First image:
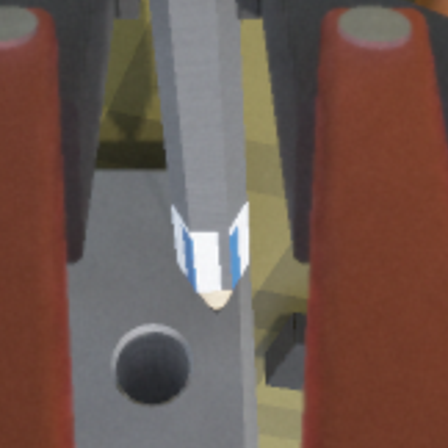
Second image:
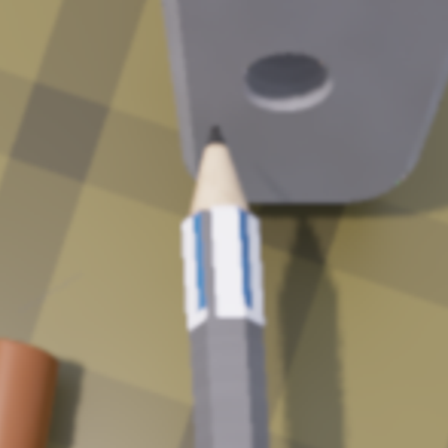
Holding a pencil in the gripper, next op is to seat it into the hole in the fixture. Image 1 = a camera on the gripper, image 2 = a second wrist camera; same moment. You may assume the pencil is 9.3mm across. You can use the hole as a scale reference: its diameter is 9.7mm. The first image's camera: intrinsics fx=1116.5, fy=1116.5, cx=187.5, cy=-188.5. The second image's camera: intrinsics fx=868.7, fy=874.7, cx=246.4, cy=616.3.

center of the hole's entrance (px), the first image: (152, 364)
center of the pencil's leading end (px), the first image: (217, 310)
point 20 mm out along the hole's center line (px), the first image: (149, 282)
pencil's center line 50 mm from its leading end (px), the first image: (199, 68)
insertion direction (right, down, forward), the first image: [0.00, 0.80, 0.60]
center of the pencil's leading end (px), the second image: (215, 127)
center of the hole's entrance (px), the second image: (286, 83)
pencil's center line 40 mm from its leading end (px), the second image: (232, 447)
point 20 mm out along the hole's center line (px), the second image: (286, 253)
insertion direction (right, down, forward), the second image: [0.00, -1.00, 0.00]
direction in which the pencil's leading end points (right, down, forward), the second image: [-0.06, -1.00, 0.00]
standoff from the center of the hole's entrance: 1.4 mm
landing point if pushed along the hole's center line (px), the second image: (215, 116)
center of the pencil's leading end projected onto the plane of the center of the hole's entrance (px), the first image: (217, 315)

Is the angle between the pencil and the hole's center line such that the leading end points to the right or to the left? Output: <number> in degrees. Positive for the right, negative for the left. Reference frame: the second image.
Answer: -3

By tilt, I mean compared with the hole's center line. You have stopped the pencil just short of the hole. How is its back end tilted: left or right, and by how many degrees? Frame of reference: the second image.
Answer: Right, 3°

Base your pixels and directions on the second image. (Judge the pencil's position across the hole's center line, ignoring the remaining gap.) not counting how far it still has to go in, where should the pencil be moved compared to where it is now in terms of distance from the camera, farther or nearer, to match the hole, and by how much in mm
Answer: nearer, 6.7 mm

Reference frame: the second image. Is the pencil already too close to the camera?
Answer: No
